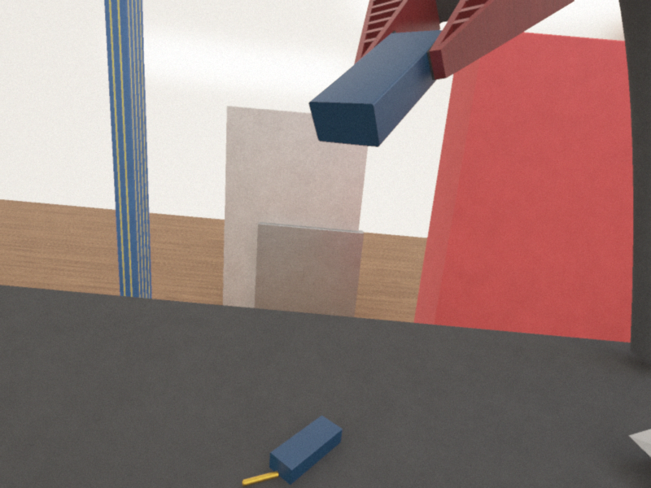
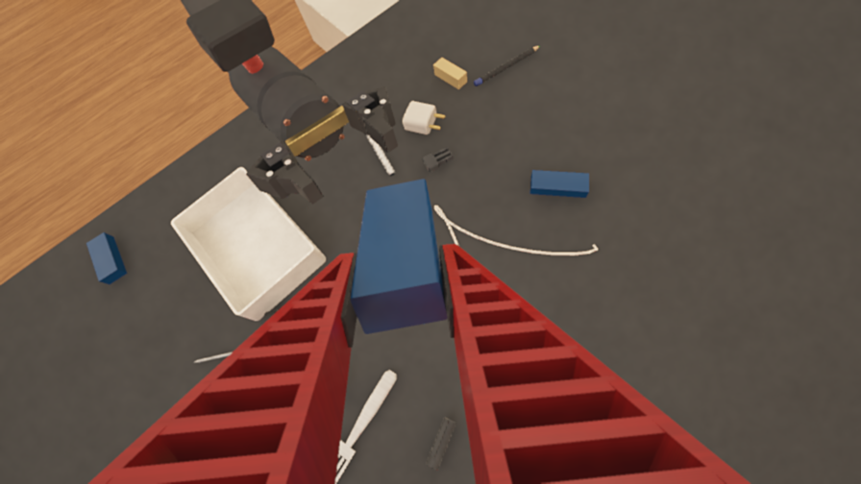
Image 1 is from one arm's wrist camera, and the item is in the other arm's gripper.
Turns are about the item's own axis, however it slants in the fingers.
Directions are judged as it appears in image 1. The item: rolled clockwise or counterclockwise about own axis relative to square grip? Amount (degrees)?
Clockwise, 7°
